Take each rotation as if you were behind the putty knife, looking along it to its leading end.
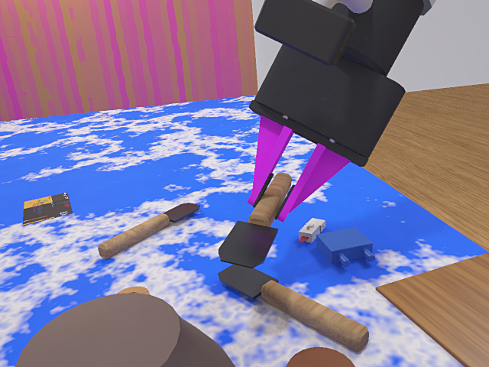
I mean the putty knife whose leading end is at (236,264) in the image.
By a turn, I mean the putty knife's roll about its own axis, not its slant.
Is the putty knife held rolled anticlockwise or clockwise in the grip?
Clockwise
